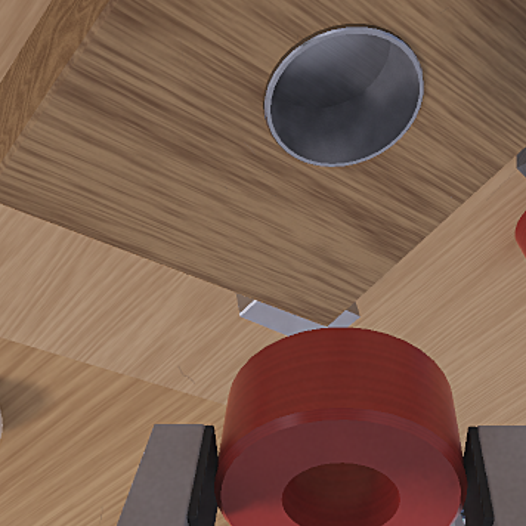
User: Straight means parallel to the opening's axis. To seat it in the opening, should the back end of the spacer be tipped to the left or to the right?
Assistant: right
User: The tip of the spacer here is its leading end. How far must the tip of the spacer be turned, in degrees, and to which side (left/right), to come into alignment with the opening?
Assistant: 10 degrees, left
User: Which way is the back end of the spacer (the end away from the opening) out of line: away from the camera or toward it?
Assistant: Toward it
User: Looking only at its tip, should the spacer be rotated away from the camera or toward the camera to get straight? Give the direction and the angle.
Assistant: Toward the camera, 13°
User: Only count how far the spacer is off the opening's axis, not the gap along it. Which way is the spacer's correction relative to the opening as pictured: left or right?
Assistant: Right
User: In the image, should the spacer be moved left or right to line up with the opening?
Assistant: Right
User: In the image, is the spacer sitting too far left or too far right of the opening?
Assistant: Left
